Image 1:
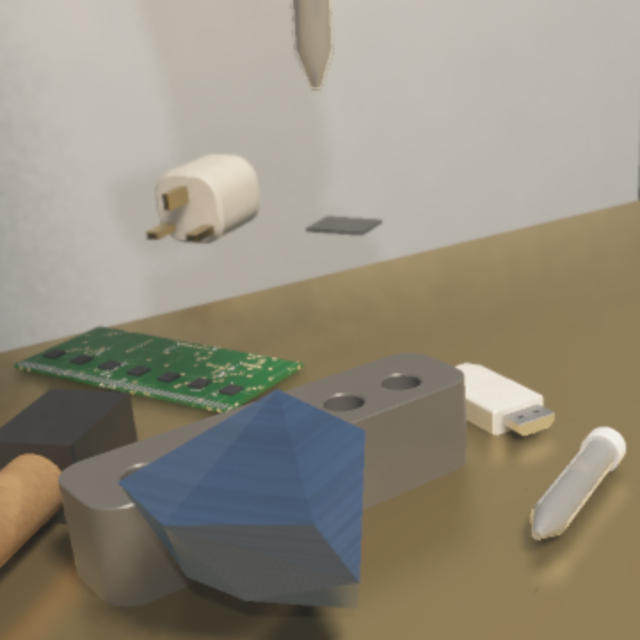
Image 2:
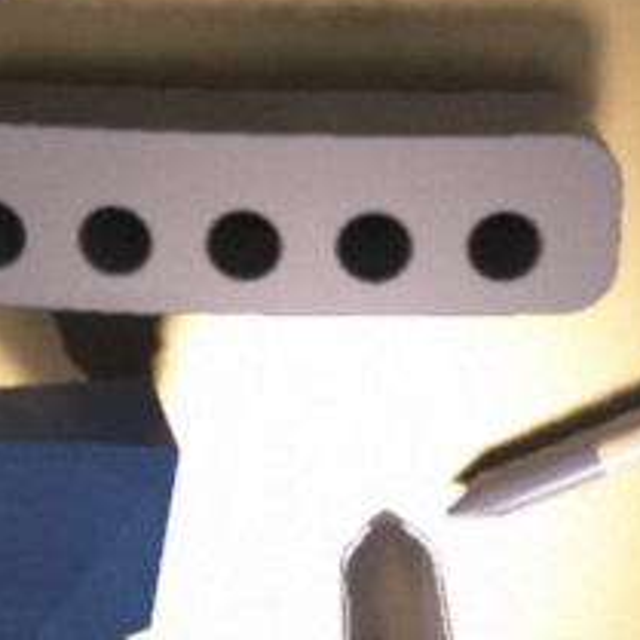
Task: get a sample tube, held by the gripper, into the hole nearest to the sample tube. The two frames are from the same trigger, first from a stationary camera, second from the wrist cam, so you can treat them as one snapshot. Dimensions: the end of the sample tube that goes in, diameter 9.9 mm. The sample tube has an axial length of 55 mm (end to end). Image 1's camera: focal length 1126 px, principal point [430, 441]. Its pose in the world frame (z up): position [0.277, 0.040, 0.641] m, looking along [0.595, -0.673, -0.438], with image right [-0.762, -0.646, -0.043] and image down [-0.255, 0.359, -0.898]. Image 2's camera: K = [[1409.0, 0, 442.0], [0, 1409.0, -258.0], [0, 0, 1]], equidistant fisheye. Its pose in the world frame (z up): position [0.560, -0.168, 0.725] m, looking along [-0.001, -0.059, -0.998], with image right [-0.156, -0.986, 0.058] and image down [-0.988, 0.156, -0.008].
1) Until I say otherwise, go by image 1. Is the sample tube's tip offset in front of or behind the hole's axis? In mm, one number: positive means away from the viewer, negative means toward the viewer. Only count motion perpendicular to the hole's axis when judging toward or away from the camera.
0
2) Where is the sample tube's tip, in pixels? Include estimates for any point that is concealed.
[316, 90]
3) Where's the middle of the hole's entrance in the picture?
[343, 401]
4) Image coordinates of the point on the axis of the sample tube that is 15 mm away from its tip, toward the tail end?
[312, 25]
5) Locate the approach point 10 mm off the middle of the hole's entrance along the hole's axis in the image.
[340, 368]
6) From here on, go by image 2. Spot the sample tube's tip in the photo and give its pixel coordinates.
[385, 518]
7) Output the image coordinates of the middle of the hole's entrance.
[374, 247]
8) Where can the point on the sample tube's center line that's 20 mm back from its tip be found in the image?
[396, 631]
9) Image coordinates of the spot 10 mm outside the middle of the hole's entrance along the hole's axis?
[375, 270]
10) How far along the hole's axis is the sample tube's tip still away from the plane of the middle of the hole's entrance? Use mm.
83 mm
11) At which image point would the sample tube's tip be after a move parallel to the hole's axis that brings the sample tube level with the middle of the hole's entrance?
[374, 244]
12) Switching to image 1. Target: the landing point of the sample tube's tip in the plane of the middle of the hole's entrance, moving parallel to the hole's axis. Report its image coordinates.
[342, 401]
